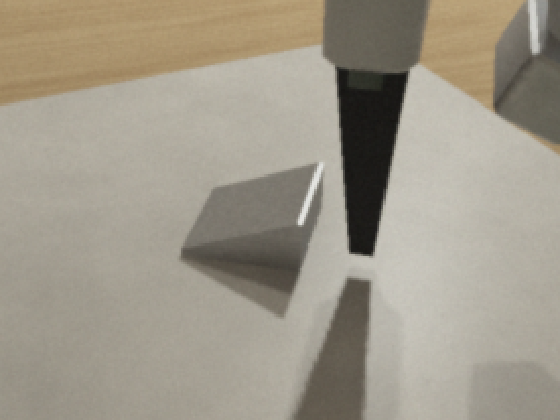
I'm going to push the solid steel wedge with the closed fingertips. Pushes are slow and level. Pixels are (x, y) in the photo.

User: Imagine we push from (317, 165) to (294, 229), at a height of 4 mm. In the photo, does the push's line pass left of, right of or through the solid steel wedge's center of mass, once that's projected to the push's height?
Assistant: Right of it

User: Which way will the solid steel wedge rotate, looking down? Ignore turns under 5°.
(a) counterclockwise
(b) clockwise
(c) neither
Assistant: b
